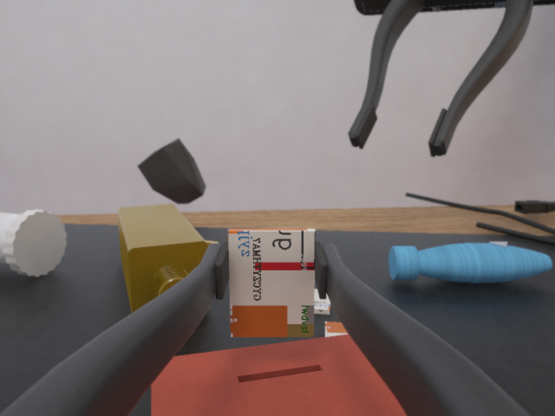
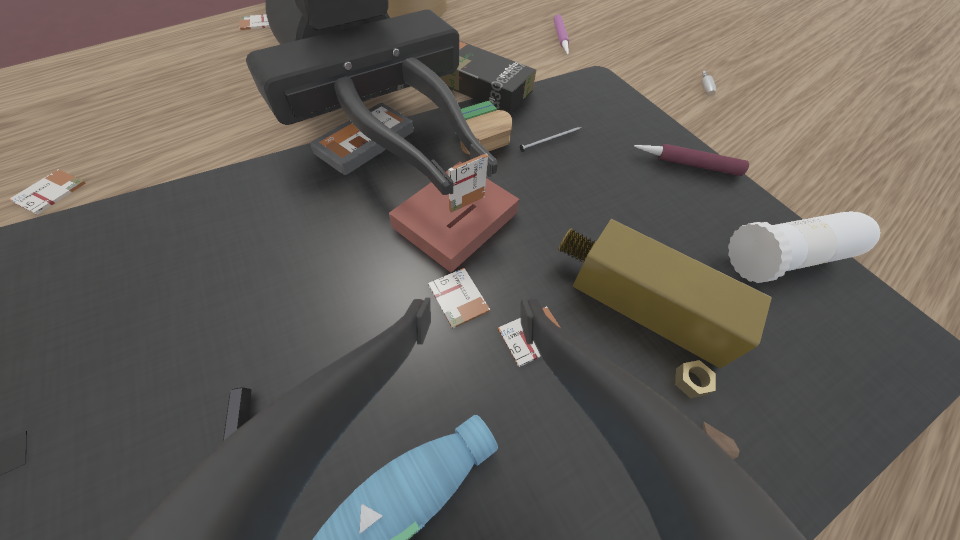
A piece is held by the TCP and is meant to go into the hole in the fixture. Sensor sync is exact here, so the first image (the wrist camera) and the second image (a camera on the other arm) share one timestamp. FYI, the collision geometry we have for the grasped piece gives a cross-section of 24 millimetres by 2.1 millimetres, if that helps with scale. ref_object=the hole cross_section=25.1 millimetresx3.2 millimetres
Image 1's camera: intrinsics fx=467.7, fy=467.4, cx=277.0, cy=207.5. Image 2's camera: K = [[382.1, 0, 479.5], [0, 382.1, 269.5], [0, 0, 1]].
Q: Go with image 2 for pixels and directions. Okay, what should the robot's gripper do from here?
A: Turn the piece 15 deg anticlockwise, as seen from its back end. Move the piece 3.0 mm to the left. Then guide it straight in.
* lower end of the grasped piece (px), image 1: x=272, y=335
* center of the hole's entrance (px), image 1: x=280, y=373
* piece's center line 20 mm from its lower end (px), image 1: x=272, y=270
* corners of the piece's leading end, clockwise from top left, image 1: x=231, y=334, x=313, y=334, x=313, y=337, x=230, y=337
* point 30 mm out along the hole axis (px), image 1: x=280, y=276
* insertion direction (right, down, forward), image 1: [0.00, 0.98, 0.21]
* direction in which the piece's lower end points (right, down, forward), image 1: [0.00, 0.98, 0.21]
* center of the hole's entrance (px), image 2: x=461, y=215
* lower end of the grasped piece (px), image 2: x=467, y=203
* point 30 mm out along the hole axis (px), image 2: x=462, y=179
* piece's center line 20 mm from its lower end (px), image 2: x=468, y=178
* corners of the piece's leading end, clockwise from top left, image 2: x=449, y=210, x=482, y=195, x=484, y=197, x=451, y=213
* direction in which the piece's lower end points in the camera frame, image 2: [-0.05, 0.56, 0.83]
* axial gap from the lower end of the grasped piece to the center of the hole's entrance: 10.9 mm
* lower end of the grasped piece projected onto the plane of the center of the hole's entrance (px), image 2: x=466, y=216
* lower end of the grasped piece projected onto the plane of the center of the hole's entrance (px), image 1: x=272, y=369
